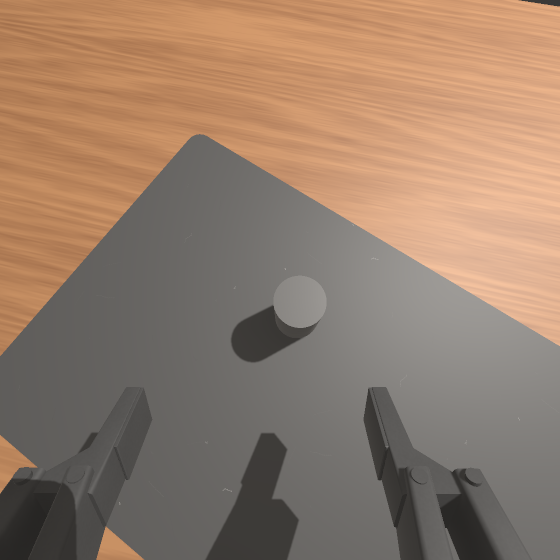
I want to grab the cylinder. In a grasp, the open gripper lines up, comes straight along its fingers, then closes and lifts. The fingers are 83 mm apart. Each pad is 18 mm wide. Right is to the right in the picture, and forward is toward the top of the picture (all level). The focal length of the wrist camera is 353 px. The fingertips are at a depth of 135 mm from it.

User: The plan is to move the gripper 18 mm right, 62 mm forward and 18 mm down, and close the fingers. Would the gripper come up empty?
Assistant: Yes.

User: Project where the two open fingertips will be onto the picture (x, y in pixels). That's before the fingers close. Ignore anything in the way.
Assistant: (213, 265) and (387, 264)

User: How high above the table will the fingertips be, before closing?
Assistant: 50 mm
